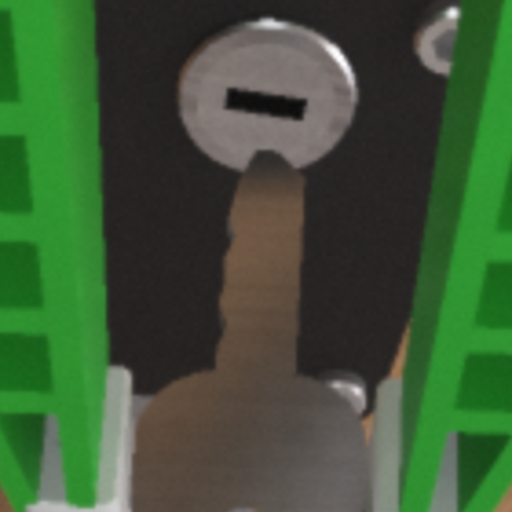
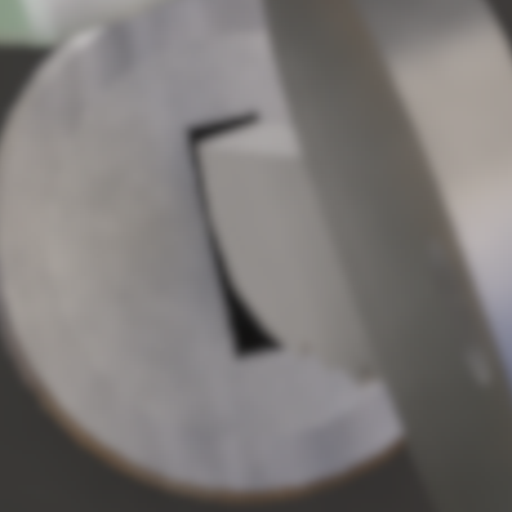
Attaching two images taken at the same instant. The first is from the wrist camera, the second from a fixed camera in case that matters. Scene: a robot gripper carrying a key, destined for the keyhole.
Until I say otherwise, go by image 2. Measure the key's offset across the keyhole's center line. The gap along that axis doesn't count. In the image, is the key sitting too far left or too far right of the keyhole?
Left
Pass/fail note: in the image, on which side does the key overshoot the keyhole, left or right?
Left
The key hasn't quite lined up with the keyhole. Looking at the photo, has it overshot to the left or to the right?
It has overshot to the left.
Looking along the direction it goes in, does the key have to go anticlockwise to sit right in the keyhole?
No
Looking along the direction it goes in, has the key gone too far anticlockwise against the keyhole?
Yes
